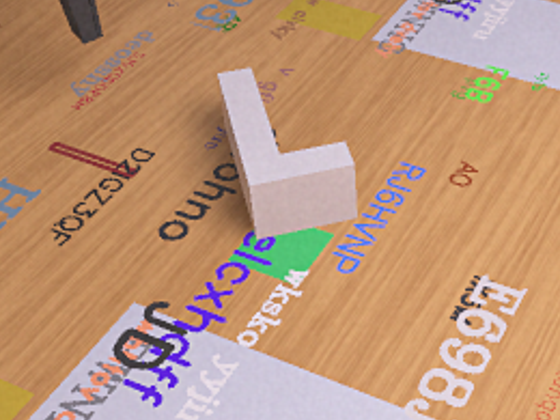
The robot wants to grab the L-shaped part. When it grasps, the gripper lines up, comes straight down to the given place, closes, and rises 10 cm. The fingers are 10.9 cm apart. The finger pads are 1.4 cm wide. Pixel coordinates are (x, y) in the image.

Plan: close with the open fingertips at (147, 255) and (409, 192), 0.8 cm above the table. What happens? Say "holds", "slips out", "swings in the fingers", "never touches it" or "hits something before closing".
holds
